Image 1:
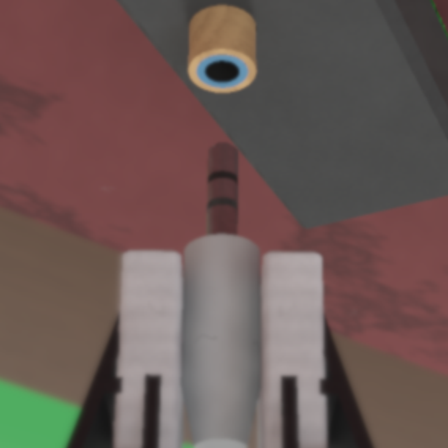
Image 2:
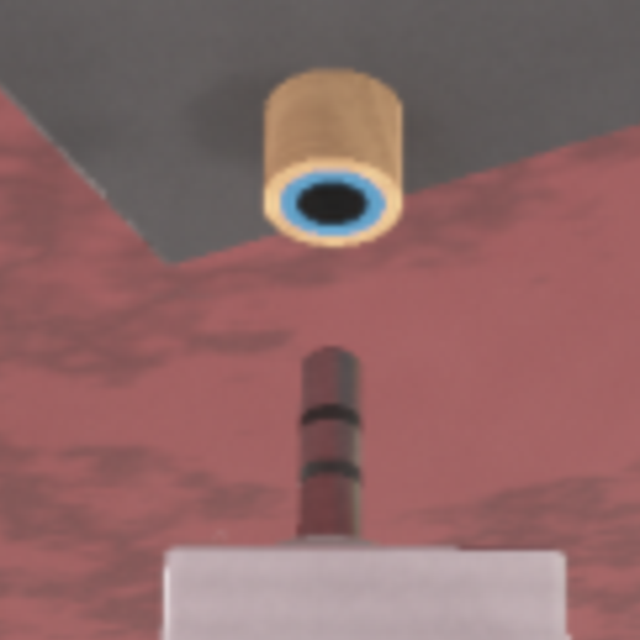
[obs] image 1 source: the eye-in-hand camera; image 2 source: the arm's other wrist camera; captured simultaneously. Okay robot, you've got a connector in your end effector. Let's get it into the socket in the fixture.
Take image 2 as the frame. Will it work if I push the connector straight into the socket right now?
Yes. It's lined up and straight, so guide it straight in.
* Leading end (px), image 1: x=222, y=148
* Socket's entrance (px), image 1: x=222, y=71
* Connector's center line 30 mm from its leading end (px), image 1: x=221, y=386
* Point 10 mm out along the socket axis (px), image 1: x=221, y=141
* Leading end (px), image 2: x=331, y=358
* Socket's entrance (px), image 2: x=332, y=203
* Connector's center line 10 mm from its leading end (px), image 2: x=329, y=510
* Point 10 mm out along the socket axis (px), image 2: x=330, y=345
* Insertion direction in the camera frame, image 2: [0.00, -0.92, 0.39]
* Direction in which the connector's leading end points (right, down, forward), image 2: [0.00, -0.92, 0.39]
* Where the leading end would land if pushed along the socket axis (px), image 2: x=334, y=201
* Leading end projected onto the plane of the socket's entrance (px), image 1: x=223, y=72
